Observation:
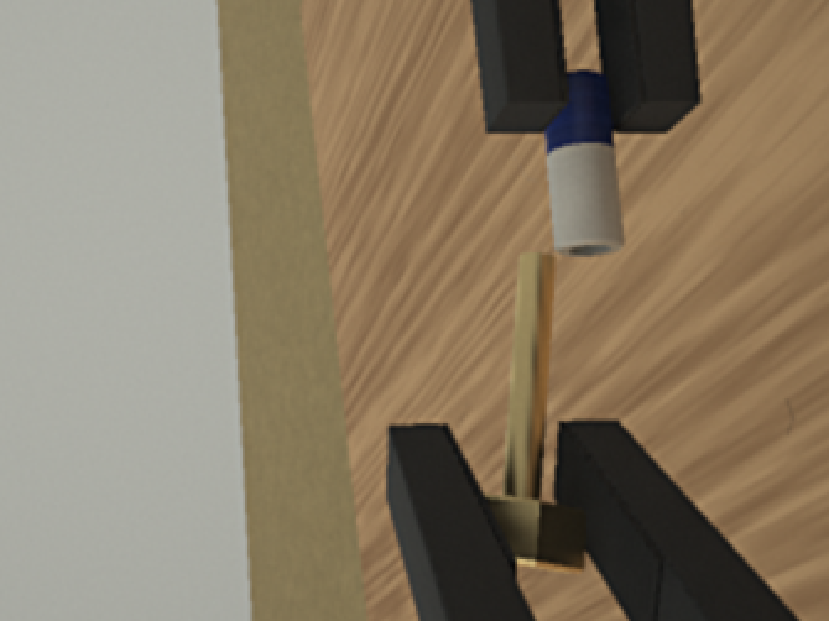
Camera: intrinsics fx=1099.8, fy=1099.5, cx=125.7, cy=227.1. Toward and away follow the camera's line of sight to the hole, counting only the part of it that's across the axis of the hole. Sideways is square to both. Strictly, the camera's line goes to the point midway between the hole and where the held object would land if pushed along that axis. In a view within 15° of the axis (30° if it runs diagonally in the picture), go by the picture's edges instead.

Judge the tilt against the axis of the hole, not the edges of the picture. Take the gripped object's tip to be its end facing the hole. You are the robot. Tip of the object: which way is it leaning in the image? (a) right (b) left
a
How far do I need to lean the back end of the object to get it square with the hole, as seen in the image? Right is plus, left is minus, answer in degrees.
8°
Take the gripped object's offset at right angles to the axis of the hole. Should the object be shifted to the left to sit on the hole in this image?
No
